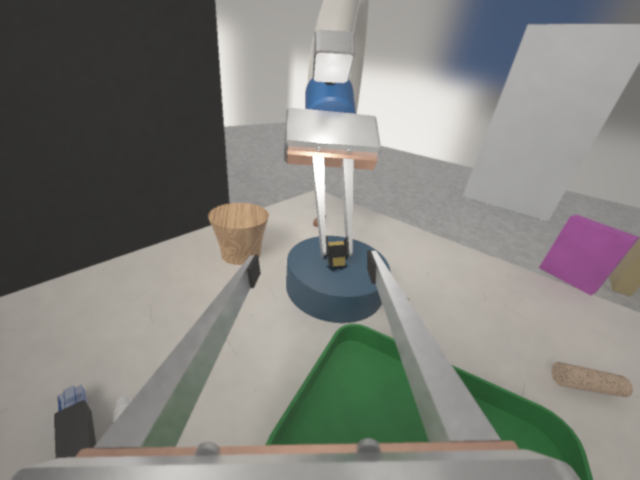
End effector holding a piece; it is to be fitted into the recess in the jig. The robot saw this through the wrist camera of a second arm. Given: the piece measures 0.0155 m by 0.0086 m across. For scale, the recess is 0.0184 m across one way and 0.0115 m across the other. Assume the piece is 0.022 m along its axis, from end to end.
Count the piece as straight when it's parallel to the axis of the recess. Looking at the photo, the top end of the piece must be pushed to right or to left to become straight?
right

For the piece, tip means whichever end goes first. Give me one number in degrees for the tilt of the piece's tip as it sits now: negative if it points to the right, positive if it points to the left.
-9°

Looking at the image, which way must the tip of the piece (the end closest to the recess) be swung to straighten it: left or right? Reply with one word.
left

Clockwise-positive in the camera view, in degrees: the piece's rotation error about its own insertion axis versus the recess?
35°

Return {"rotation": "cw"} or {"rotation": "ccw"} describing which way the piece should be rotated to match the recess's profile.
{"rotation": "ccw"}

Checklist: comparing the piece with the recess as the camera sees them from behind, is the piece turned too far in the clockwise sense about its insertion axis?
Yes
